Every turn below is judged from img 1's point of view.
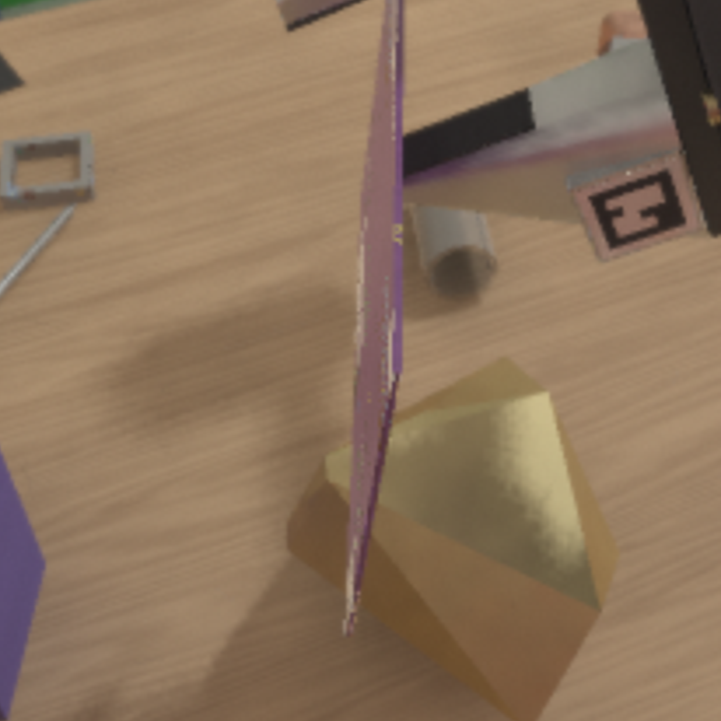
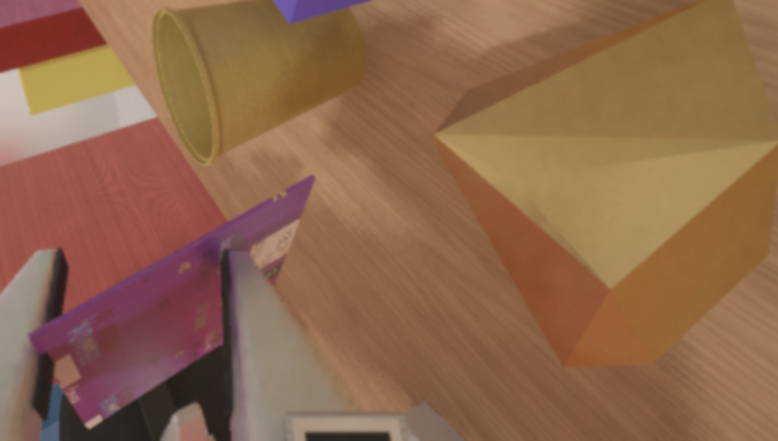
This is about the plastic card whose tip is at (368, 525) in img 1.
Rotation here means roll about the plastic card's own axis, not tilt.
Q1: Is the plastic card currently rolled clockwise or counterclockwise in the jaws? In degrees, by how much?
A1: 30.0° clockwise
